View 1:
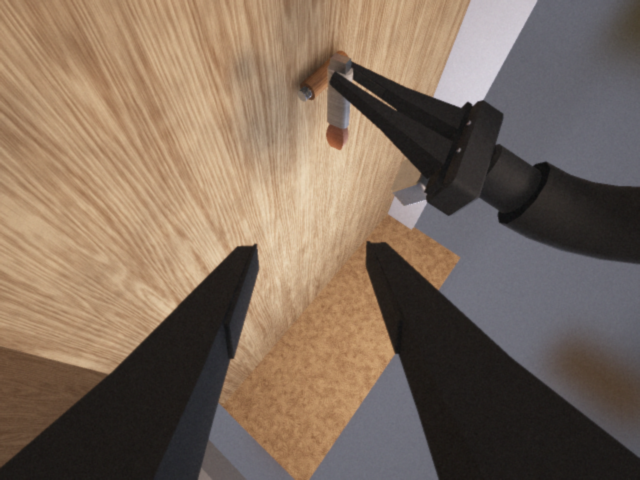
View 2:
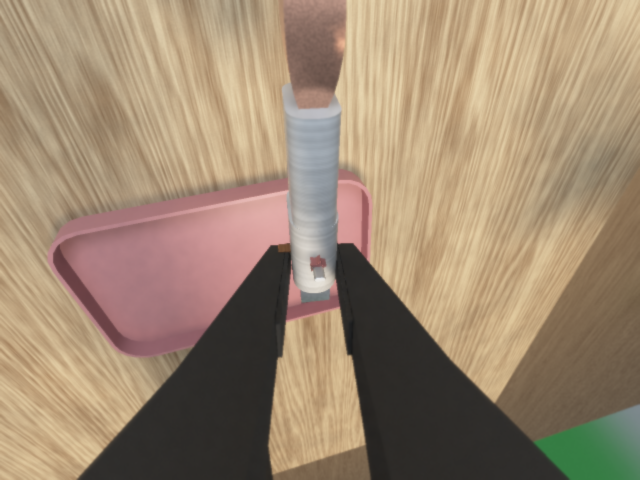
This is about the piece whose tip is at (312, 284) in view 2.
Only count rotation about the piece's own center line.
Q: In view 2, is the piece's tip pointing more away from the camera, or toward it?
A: Away
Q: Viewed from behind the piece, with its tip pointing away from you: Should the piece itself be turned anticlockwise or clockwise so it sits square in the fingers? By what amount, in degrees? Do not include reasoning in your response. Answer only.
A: Clockwise, 6°
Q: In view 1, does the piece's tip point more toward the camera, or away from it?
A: Toward
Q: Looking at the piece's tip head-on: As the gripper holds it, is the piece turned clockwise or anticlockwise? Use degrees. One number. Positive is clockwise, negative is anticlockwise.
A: 6
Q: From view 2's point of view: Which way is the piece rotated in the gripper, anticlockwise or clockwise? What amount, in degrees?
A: Anticlockwise, 6°
